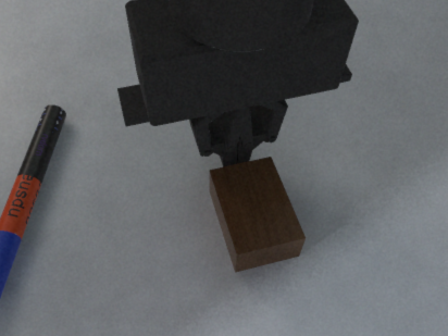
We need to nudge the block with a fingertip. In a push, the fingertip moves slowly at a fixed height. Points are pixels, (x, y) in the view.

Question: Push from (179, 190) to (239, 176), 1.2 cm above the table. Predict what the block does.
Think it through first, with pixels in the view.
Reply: In the view, it goes mostly right.
The center of mass is at (253, 212).
The push's line passes above the center of mass.
Pushing right, above the center of mass, turns it clockwise.
Answer: It slides, and turns clockwise by about 45° (seen from above).
